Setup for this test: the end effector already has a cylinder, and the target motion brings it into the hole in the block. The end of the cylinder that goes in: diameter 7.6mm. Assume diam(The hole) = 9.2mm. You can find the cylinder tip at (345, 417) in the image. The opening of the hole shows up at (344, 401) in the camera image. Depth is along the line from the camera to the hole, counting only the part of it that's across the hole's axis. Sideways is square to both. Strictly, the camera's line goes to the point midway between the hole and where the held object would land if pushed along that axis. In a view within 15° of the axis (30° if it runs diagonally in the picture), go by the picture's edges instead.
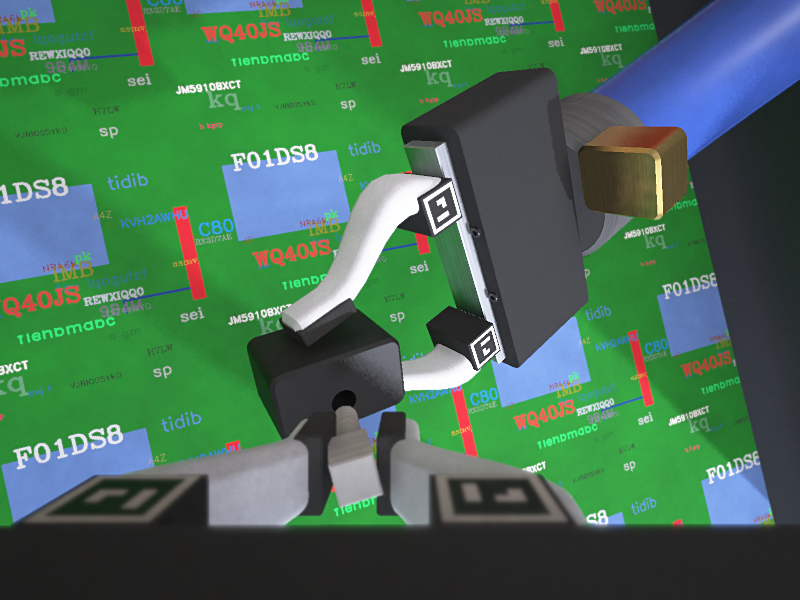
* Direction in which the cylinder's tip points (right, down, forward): [-0.17, -0.03, 0.98]
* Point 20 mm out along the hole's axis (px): (368, 431)
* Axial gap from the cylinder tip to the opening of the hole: 13 mm
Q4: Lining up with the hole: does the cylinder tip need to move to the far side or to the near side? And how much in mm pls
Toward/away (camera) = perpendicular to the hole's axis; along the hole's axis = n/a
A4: 4 mm to the far side
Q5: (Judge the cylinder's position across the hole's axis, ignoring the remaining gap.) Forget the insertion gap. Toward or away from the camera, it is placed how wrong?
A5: Too much toward the camera
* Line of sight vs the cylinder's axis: 15°
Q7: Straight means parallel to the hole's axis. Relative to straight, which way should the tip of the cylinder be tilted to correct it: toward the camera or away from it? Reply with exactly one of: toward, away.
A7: toward
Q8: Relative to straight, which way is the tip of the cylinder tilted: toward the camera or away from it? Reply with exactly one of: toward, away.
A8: away
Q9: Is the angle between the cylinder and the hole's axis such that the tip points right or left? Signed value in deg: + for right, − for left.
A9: 7
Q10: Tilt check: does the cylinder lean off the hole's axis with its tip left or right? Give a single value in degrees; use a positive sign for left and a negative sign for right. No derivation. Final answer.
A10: -7
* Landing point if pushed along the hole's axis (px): (331, 399)
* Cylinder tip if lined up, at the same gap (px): (358, 419)
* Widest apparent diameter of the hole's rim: 27 px
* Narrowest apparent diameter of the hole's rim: 21 px
